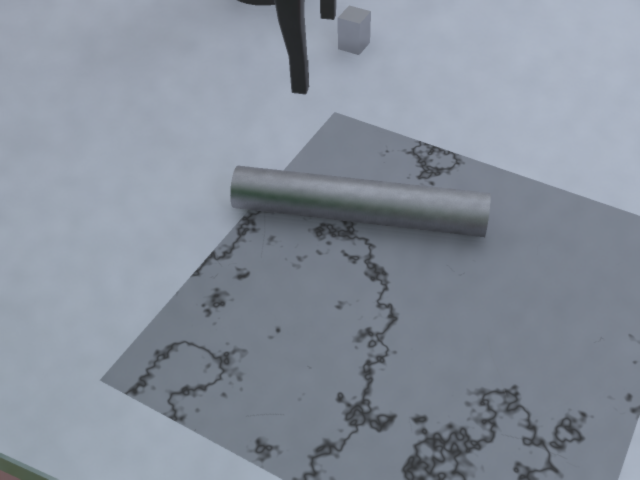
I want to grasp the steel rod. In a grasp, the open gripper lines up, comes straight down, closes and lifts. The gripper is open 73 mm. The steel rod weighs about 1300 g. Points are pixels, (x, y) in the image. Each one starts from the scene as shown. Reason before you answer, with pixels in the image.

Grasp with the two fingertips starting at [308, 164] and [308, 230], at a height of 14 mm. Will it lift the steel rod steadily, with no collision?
Way in: clear.
The fingers overlap it by 19 mm from their tips.
Width at the pads: 35 mm
Once gripped, the pads press on it about 10° from head-on.
Weight: about 1300 g
Center of mass: [358, 200], 39 mm horizontally from the middle of where it's gripped
That's more twist than the pads can resist.
Answer: No.

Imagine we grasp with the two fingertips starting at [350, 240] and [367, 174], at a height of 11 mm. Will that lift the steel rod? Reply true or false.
Way in: clear.
The fingers overlap it by 23 mm from their tips.
Width at the pads: 33 mm
Once gripped, the pads press on it head-on.
Weight: about 1300 g
Center of mass: [358, 200], 1 mm horizontally from the middle of where it's gripped
The pads can hold that.
Answer: true

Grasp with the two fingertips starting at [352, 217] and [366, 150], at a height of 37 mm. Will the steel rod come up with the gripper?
Way in: clear.
Between the pads: nothing. They close 4 mm short of it.
Answer: No.

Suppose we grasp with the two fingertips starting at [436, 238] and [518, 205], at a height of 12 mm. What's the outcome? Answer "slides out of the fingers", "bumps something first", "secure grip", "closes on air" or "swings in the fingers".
Way in: clear.
The fingers overlap it by 22 mm from their tips.
They meet a corner or a slope.
That's too steep for friction to hold.
Answer: slides out of the fingers

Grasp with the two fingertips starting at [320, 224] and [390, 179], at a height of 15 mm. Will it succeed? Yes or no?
Way in: clear.
The fingers overlap it by 18 mm from their tips.
They meet a corner or a slope.
That's too steep for friction to hold.
Answer: No

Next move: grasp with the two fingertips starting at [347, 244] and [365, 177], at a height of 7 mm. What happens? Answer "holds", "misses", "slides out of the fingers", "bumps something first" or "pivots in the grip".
Way in: clear.
The fingers overlap it by 26 mm from their tips.
Width at the pads: 33 mm
Once gripped, the pads press on it head-on.
Weight: about 1300 g
Center of mass: [358, 200], 1 mm horizontally from the middle of where it's gripped
The pads can hold that.
Answer: holds

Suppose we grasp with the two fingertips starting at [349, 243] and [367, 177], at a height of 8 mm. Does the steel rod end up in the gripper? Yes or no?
Way in: clear.
The fingers overlap it by 26 mm from their tips.
Width at the pads: 33 mm
Once gripped, the pads press on it head-on.
Weight: about 1300 g
Center of mass: [358, 200], 1 mm horizontally from the middle of where it's gripped
The pads can hold that.
Answer: Yes
